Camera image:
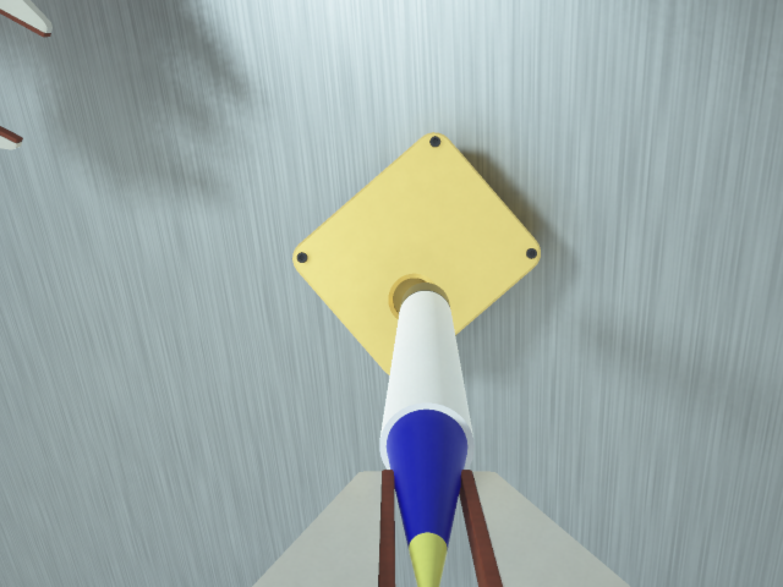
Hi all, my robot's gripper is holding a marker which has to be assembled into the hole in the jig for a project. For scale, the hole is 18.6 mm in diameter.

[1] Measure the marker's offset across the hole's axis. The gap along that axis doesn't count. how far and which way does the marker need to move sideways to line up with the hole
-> 2.3 mm left

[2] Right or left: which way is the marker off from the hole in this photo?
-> It's off to the right.

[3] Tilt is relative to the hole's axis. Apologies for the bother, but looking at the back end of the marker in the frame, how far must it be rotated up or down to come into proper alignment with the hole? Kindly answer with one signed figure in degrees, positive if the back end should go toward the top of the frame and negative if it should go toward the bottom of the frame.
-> +11°

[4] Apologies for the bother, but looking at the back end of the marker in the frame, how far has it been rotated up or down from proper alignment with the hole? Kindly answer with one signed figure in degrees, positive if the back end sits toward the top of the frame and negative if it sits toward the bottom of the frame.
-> -11°

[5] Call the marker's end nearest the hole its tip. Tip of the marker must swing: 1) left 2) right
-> 1

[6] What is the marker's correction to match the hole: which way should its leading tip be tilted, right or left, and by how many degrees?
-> Left, 3 degrees
